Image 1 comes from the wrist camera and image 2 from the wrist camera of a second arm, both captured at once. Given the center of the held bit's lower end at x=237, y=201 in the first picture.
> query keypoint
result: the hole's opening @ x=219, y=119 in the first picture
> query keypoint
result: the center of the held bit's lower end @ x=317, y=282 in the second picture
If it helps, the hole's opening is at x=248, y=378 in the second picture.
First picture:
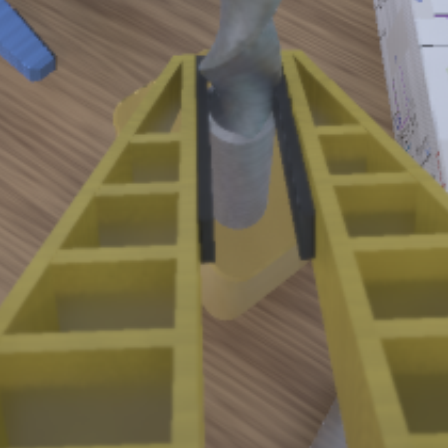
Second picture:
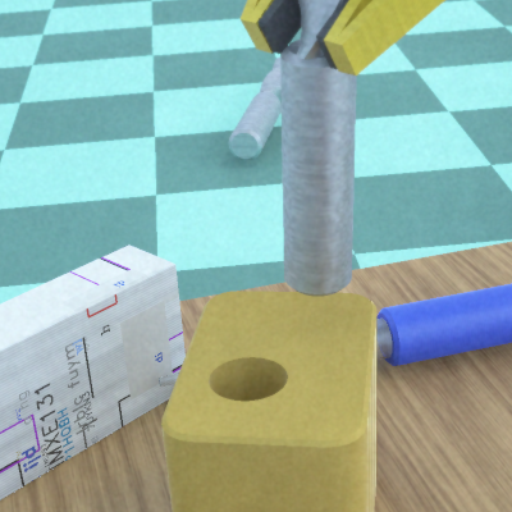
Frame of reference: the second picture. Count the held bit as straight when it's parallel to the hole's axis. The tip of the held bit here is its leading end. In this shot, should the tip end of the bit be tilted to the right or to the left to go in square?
It should be tilted to the right.
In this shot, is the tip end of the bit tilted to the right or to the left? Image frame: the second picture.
It's tilted to the left.
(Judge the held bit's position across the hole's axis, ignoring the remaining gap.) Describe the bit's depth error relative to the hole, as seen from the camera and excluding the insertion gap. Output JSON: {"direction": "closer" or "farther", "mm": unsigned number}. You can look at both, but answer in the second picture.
{"direction": "farther", "mm": 18}
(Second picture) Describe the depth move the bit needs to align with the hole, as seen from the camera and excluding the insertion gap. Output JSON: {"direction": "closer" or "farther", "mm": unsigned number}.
{"direction": "closer", "mm": 18}
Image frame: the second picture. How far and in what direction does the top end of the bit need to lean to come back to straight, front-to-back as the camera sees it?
3° away from the camera
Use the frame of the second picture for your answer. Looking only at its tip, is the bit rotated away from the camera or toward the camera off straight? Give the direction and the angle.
Away from the camera, 3°
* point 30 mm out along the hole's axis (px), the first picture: x=227, y=56
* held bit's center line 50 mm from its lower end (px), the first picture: x=239, y=85
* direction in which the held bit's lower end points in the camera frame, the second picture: [0.03, 0.84, 0.54]
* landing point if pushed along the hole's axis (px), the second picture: x=319, y=322
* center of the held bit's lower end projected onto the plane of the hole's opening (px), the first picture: x=234, y=214
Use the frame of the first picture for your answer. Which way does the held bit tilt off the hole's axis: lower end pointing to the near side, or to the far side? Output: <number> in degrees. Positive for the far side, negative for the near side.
-1
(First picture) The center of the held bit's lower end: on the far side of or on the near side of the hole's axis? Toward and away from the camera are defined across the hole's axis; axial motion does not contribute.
near side
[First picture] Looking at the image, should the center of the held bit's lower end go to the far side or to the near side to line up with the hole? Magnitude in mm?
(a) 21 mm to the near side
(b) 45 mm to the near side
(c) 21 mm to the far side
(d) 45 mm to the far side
c
